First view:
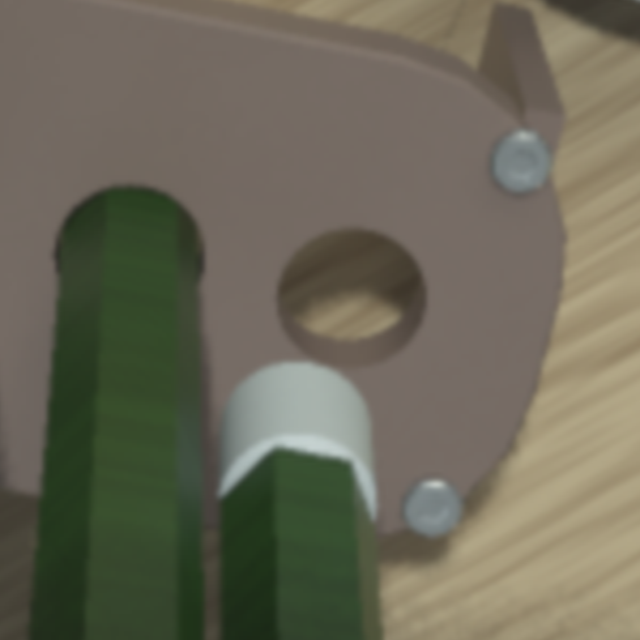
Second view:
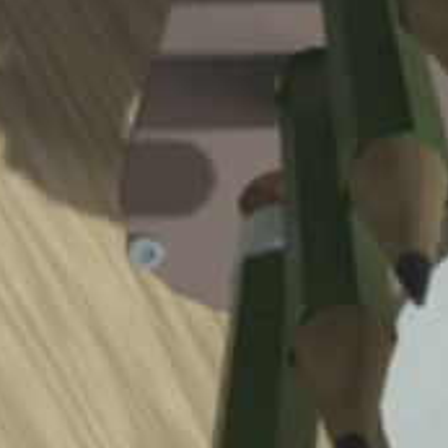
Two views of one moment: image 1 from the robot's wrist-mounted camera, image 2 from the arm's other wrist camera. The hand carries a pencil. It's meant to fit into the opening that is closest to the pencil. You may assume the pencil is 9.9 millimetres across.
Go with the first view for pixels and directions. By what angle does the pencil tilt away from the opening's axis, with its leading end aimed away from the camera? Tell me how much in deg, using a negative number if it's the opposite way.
-2

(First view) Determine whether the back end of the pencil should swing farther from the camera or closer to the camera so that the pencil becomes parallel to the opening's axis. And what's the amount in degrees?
Closer, 2 degrees

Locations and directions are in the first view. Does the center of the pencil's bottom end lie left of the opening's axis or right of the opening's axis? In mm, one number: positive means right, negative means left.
-4.7

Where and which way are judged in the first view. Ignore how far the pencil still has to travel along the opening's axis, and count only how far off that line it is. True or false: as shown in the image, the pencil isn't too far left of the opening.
False
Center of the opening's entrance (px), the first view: (351, 299)
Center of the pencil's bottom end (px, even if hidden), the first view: (295, 424)
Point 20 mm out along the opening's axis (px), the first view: (365, 409)
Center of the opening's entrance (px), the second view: (281, 212)
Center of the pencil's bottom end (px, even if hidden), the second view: (280, 244)
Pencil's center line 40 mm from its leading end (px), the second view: (267, 405)
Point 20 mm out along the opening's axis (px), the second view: (283, 280)
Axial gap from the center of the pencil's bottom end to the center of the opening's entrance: 20.9 mm
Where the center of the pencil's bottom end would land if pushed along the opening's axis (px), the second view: (278, 175)
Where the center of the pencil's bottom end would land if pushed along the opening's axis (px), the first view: (285, 308)
